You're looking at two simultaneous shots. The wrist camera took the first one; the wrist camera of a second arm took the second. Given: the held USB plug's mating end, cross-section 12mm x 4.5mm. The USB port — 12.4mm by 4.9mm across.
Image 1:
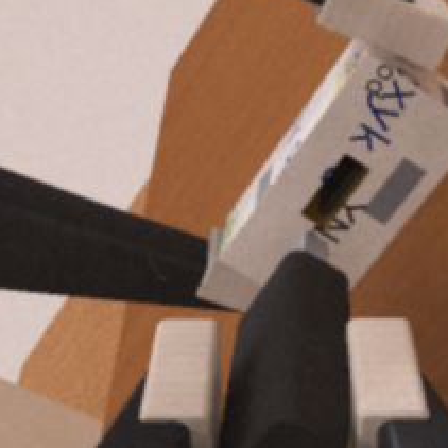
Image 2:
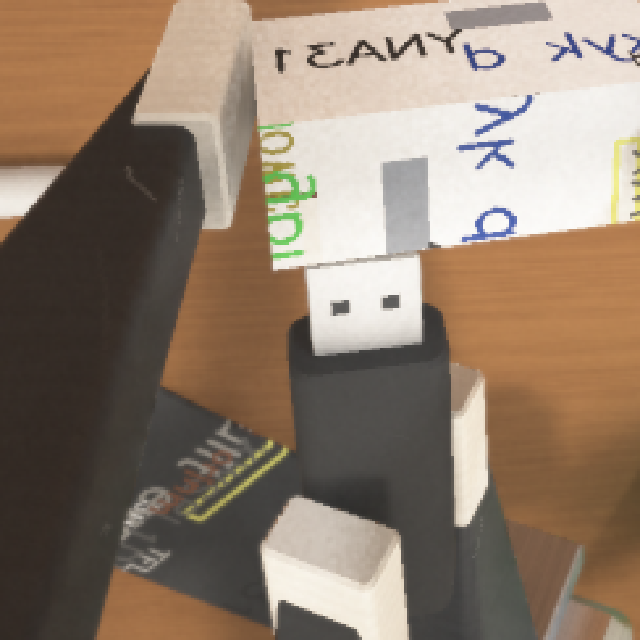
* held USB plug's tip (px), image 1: [295, 265]
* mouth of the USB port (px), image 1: [335, 191]
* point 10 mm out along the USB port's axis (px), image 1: [334, 220]
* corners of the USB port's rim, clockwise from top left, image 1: [345, 152], [371, 169], [325, 229], [299, 213]
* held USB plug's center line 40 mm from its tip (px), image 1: [282, 423]
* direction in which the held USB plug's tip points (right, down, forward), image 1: [0.06, -0.48, 0.87]
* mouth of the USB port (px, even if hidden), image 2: [466, 190]
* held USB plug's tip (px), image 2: [361, 247]
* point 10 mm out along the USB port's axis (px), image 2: [468, 267]
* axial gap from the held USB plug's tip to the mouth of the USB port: 5.9 mm
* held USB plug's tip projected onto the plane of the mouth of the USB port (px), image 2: [358, 201]
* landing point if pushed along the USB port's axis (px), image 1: [297, 247]

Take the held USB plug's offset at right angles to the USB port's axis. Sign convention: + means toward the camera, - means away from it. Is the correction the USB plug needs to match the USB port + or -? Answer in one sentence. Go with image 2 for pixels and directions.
The correction is -.

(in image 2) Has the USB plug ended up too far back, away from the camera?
No

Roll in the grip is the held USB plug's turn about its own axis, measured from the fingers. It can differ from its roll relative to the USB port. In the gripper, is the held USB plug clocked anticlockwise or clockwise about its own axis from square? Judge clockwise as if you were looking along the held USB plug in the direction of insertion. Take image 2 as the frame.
clockwise

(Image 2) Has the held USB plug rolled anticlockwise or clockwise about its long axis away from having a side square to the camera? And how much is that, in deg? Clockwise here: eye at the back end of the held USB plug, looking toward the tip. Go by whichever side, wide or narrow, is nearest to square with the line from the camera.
clockwise, 2°

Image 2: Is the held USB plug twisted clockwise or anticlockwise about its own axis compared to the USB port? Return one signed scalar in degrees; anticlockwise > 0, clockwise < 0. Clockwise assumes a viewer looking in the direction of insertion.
+2

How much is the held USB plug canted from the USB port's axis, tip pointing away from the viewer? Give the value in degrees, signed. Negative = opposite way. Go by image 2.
0

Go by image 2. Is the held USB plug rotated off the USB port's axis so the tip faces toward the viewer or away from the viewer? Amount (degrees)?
0°
